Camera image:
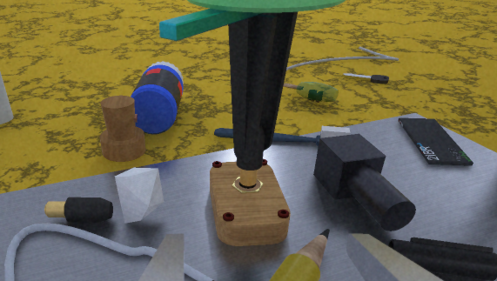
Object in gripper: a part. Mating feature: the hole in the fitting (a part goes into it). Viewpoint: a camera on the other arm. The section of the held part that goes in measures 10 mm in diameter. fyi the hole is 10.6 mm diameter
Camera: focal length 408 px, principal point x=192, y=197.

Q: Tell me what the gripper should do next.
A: It's lined up and straight, so push it straight in.
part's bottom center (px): x=247, y=183
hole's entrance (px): x=247, y=183
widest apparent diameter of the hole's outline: 17 px
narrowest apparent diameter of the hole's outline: 9 px
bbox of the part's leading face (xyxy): [242, 180, 253, 186]
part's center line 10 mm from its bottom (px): x=248, y=169
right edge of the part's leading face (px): x=253, y=184
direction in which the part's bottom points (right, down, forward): [0.02, 0.82, 0.57]
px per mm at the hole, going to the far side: 0.9
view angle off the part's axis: 57°
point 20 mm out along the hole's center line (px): x=249, y=155
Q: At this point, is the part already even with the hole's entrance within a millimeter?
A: yes
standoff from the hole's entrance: 0.2 mm
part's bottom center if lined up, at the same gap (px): x=247, y=183
